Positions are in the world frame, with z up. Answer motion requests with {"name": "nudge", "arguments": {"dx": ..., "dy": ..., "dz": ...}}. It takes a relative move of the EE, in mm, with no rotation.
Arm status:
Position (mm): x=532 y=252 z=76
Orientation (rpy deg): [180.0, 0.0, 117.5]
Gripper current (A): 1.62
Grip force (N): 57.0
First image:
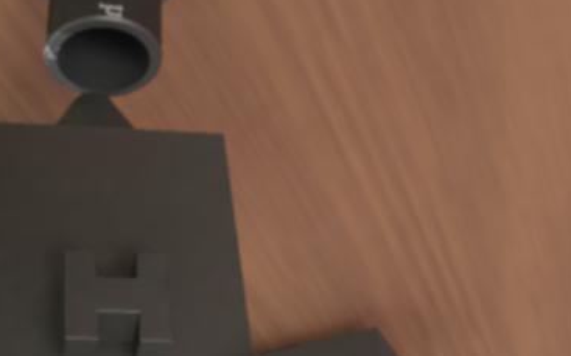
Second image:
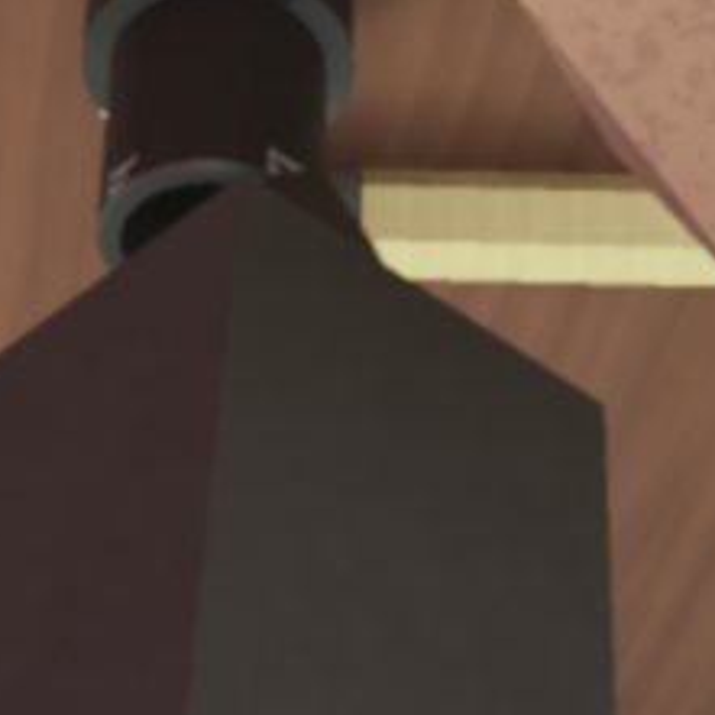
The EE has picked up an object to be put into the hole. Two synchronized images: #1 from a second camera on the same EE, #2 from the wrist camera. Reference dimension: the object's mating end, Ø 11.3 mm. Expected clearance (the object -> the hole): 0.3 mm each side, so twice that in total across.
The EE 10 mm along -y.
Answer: {"name": "nudge", "arguments": {"dx": 0, "dy": -10, "dz": 0}}
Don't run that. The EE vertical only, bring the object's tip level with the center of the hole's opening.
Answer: {"name": "nudge", "arguments": {"dx": 0, "dy": 0, "dz": -1}}
